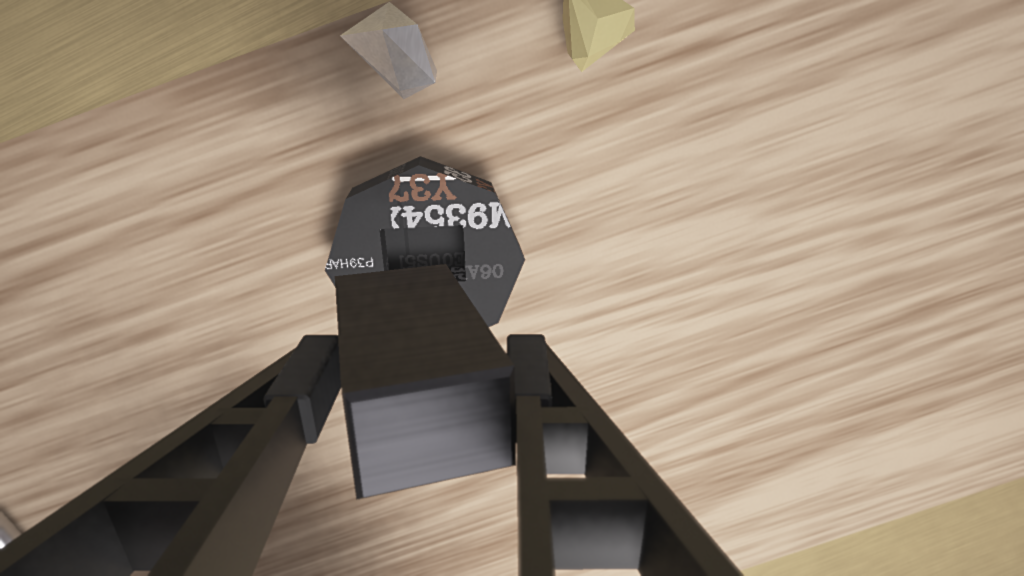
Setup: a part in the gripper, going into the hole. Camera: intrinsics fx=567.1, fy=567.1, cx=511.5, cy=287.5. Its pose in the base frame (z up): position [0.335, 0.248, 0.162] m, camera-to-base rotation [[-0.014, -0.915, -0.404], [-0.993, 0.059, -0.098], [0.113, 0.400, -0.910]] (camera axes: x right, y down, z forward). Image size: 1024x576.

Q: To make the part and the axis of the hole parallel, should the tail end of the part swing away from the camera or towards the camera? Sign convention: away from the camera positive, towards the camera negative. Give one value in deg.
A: 6

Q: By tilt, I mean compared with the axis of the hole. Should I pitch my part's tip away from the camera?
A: No.

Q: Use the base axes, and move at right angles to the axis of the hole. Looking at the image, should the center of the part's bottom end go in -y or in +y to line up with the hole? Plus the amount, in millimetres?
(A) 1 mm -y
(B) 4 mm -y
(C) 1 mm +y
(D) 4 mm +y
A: B

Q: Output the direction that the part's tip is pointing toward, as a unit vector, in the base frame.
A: [-0.06, 0.19, -0.98]

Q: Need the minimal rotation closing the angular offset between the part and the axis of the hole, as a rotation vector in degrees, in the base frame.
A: [-11, -3, 0]

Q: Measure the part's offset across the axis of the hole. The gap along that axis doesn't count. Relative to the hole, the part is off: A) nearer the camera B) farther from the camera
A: A

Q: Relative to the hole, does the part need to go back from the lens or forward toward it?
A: Back from the lens, 5 mm.

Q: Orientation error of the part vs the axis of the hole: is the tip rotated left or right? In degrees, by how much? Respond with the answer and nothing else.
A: 10° left

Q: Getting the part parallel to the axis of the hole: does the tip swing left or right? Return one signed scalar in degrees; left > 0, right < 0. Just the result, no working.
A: -10

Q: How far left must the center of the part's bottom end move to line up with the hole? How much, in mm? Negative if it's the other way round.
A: -5
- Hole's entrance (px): (424, 255)
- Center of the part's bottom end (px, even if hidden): (394, 305)
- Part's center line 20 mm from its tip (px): (408, 346)
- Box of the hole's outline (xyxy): [379, 224, 466, 285]
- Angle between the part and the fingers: 18°
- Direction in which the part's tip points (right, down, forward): [-0.30, -0.33, 0.90]
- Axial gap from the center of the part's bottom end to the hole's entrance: 44 mm
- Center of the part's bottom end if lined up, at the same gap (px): (418, 329)
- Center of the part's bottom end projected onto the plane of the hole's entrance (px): (406, 236)
